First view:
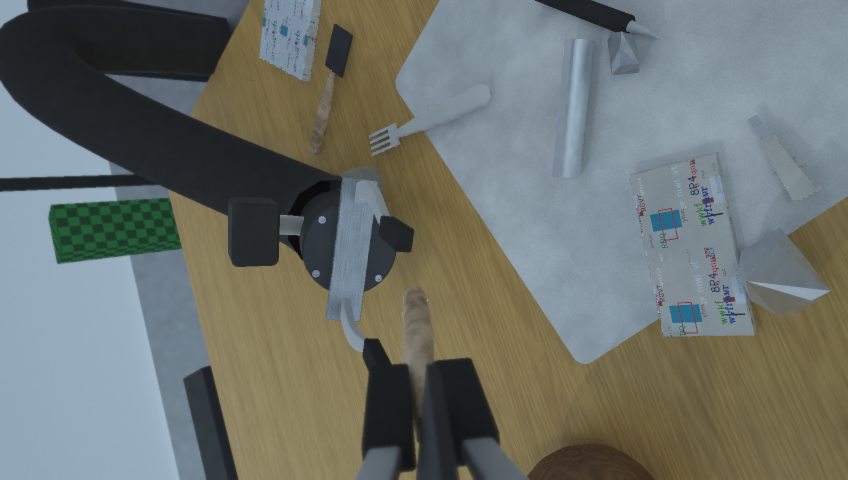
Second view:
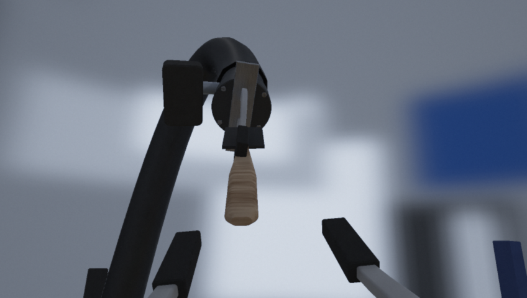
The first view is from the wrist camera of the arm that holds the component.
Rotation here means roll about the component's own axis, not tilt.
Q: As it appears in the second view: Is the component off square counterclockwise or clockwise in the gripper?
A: Counterclockwise
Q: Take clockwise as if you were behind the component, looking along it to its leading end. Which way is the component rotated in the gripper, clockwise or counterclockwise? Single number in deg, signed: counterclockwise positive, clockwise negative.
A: -9
